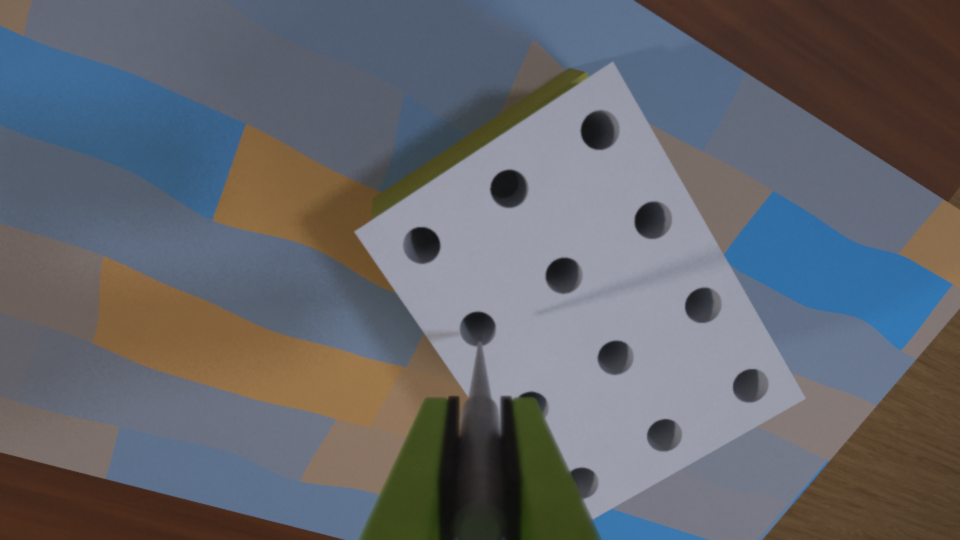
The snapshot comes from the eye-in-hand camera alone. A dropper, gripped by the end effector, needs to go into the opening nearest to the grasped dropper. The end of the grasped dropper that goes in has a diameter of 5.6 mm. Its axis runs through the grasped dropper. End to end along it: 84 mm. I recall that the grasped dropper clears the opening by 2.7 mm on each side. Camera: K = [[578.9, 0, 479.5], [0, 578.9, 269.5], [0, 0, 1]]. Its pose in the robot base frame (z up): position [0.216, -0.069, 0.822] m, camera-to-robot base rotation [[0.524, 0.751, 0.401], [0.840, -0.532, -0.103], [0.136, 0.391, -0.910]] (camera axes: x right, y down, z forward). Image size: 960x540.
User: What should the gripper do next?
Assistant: It's lined up and straight, so guide it straight in.
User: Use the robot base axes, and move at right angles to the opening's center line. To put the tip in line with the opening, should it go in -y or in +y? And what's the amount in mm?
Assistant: -y, 0.1 mm
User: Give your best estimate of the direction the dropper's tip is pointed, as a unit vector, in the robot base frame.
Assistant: [0.25, 0.00, -0.97]
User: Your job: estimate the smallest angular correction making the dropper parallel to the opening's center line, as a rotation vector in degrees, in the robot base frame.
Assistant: [0, 0, 0]
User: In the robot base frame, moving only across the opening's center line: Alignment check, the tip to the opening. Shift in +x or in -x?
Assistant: -x
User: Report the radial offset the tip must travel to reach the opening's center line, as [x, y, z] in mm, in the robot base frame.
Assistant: [-0.9, -0.1, -0.2]
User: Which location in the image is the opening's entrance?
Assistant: (477, 329)
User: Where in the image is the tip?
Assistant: (480, 343)
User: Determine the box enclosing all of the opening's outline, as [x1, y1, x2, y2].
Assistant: [459, 311, 496, 346]
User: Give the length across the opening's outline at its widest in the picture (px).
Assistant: 36 px
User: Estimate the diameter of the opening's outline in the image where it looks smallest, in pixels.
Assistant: 35 px
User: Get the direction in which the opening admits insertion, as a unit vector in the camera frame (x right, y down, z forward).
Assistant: [0.00, -0.19, 0.98]
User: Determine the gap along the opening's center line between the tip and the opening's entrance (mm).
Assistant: 11.5 mm
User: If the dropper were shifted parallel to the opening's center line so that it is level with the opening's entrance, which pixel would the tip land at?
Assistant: (480, 331)
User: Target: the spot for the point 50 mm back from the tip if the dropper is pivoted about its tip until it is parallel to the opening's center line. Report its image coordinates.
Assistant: (480, 422)
